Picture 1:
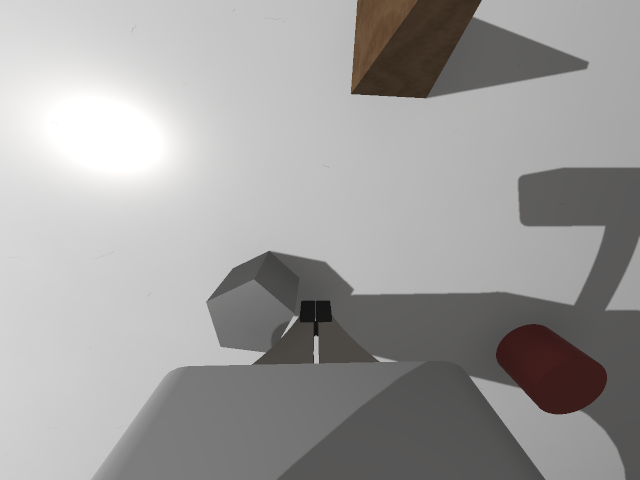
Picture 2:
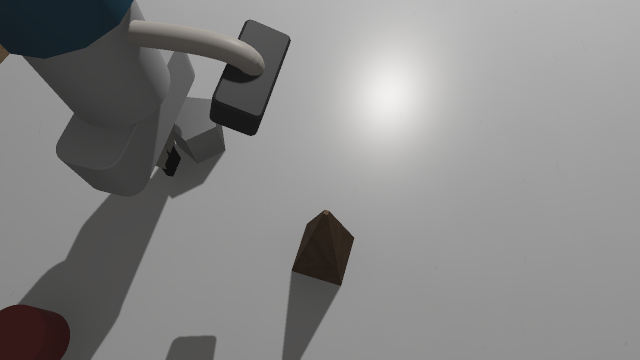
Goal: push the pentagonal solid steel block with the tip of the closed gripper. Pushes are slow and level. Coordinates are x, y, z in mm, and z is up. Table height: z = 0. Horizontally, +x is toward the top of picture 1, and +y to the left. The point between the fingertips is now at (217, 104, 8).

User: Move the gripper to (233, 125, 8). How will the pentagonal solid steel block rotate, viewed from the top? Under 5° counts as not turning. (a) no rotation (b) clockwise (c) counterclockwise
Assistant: c

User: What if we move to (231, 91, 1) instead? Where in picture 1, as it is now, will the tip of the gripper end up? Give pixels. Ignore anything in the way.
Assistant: (333, 282)
